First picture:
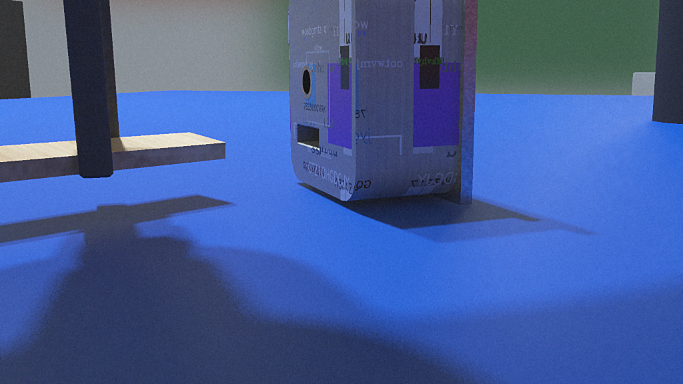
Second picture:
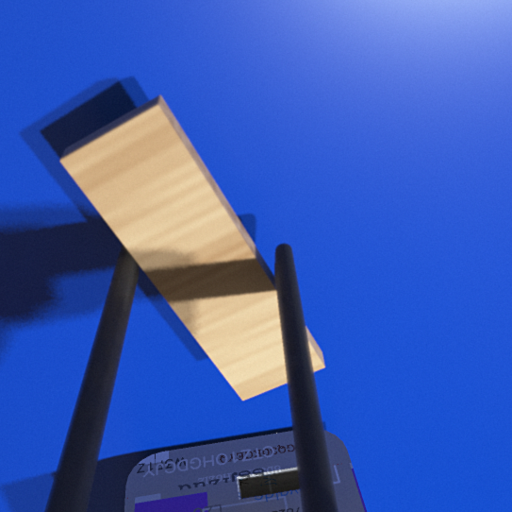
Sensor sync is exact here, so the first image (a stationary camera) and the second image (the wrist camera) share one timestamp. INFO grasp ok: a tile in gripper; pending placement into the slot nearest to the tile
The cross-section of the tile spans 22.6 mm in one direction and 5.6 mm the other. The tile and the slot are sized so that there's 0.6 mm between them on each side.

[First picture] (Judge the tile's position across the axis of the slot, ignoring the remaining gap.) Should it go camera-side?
Yes.
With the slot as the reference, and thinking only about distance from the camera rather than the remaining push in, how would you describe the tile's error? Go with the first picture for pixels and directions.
Further from the camera than the target
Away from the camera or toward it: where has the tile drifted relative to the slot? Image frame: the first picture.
Away from it
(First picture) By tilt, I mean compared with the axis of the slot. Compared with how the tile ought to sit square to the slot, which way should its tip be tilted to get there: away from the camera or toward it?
Toward it
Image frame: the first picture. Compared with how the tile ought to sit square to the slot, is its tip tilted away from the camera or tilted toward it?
Away from the camera
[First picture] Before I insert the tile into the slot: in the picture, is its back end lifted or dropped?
Dropped
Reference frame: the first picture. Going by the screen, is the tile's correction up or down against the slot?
The correction is up on the screen.
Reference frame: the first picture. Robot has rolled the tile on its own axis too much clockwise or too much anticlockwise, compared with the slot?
clockwise
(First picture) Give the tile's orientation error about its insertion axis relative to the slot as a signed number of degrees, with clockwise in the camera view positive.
5°
